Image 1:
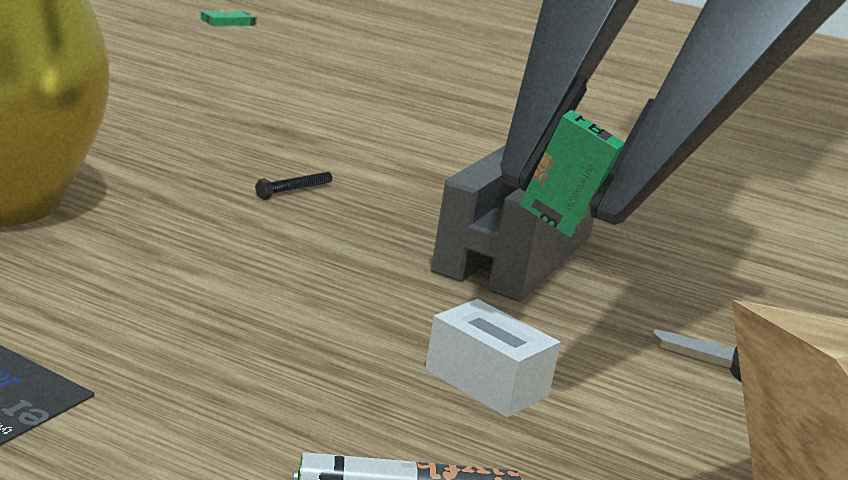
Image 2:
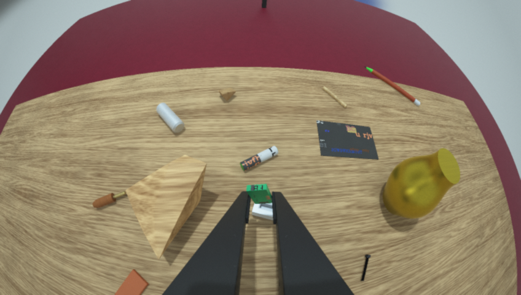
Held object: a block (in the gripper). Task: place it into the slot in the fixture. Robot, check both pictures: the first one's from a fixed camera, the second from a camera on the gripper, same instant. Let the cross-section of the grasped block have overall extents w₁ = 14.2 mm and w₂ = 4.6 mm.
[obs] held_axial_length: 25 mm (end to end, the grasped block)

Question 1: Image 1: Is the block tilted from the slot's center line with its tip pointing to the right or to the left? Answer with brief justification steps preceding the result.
Tip at (548, 217)
20 mm back along its center line: (583, 148)
If it were straight, that would be at (565, 135)
The difference has a component of 20.6 px to the right
At about 4.51 px/mm, that's 20.6 / 4.51 = 4.6 mm
Its top leans asin(4.6 / 20) = 13° that way, so its tip points to the left
=> left

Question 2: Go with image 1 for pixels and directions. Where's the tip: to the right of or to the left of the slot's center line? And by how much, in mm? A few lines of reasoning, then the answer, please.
Tip at (548, 217), slot at (497, 328)
Gap along the axis ≈ 30.6 mm
Pushed straight in, it lands at (524, 333)
Its miss has a component of 28.2 px to the right
Scale that way ≈ 4.14 px/mm
Offset = 28.2 / 4.14 = 6.8 mm
=> right, 6.8 mm

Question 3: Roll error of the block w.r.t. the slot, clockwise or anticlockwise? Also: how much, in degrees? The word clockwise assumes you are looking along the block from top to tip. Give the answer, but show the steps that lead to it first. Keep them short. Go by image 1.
Across its tip, its midline runs from (523, 201) to (574, 234)
Matched to the slot, that would run from (527, 199) to (570, 236)
So it's rolled about 14° anticlockwise
=> anticlockwise, 14 degrees

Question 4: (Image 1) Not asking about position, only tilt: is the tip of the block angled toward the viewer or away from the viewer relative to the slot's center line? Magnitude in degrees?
away, 12 degrees
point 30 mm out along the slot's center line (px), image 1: (518, 215)
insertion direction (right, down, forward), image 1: [-0.14, 0.91, 0.39]
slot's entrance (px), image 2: (268, 206)
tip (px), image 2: (263, 201)
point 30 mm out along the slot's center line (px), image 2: (271, 198)
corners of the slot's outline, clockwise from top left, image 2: (261, 202), (276, 206), (275, 211), (259, 207)
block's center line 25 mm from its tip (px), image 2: (256, 187)
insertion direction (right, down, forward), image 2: [-0.06, 0.51, 0.86]
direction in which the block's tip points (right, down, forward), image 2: [0.22, 0.60, 0.77]
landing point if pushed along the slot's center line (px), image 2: (261, 209)
